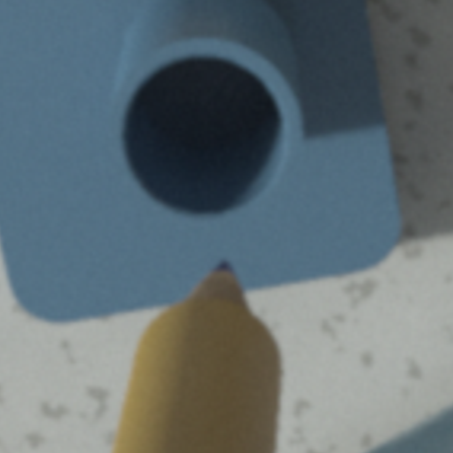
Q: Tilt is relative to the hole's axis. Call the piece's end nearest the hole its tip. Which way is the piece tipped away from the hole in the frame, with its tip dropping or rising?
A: rising
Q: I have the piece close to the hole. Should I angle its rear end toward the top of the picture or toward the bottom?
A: Top
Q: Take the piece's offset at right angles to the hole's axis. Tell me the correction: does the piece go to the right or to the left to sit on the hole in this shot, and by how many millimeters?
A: To the left, 2 millimeters
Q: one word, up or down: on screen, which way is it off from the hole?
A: down
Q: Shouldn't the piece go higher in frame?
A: Yes
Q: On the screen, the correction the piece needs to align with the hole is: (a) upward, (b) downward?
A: (a) upward
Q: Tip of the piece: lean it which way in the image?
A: Left
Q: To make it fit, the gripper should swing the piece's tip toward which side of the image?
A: Left
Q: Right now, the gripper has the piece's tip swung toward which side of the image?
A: Right
